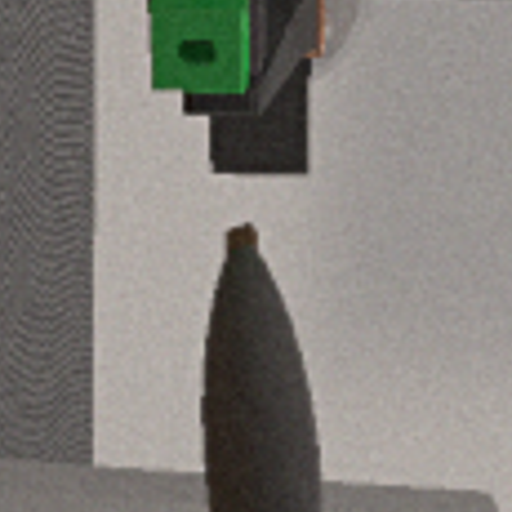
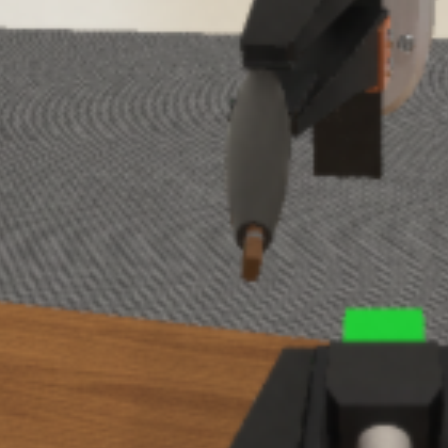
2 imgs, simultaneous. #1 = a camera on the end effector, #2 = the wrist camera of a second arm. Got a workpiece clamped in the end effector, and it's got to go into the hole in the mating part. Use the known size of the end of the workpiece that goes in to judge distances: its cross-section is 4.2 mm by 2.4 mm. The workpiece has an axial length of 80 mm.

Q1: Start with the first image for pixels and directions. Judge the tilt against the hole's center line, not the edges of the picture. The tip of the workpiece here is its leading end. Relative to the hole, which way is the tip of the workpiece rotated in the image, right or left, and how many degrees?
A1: Left, 7 degrees
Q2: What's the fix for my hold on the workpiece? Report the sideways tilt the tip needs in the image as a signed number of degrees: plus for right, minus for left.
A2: 7°
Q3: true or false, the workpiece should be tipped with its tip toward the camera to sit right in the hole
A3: false
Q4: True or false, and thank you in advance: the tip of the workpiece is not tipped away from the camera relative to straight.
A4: True
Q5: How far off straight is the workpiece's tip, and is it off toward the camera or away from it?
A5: 3°, toward the camera
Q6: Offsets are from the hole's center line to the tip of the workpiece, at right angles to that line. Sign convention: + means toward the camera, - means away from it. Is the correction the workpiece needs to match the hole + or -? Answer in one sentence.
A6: The correction is +.
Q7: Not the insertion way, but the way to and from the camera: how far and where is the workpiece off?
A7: 17 mm too far from the camera
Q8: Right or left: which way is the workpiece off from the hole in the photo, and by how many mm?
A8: Right, 10 mm
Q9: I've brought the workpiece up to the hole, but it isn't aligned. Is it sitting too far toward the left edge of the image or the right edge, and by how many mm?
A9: The right edge, 10 mm
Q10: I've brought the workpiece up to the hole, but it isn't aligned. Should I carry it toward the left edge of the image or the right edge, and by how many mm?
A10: The left edge, 10 mm
